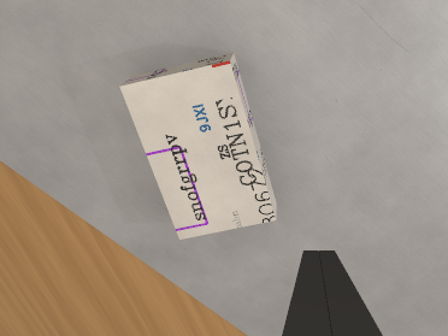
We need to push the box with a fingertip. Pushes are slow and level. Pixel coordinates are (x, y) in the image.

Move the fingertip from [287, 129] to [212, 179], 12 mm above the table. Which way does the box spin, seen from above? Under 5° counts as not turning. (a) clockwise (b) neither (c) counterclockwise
a
